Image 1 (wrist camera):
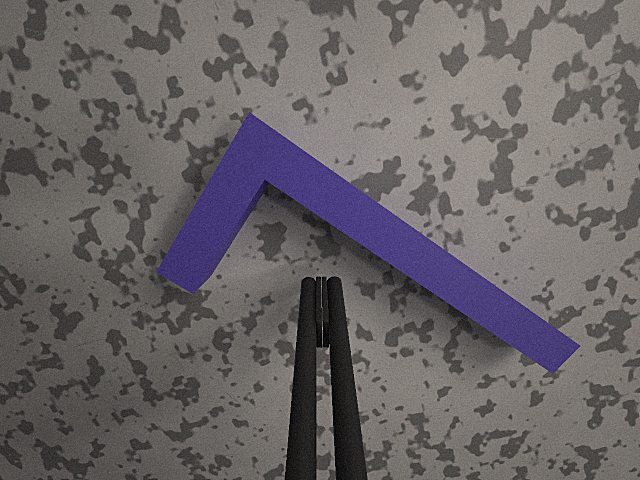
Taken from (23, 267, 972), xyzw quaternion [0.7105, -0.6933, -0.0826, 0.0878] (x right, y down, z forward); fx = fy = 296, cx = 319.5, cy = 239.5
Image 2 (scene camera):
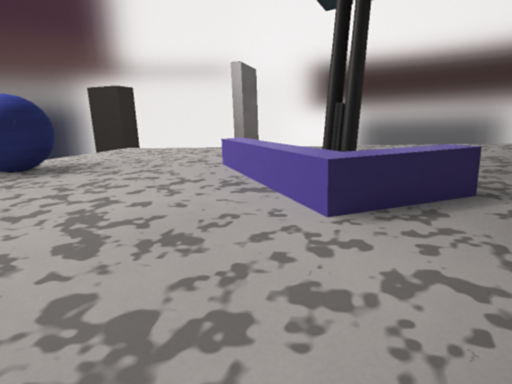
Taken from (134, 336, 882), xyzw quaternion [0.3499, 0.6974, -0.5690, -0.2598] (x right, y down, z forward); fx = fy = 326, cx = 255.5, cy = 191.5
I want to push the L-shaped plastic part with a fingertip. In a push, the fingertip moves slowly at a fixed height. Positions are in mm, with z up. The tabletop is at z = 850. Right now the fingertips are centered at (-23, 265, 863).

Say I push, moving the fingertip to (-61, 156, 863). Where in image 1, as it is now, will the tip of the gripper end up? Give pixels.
(574, 375)

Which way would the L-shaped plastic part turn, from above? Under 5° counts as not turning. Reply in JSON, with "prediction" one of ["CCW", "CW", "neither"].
{"prediction": "neither"}

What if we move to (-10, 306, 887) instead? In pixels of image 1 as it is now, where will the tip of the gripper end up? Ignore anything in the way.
(186, 276)
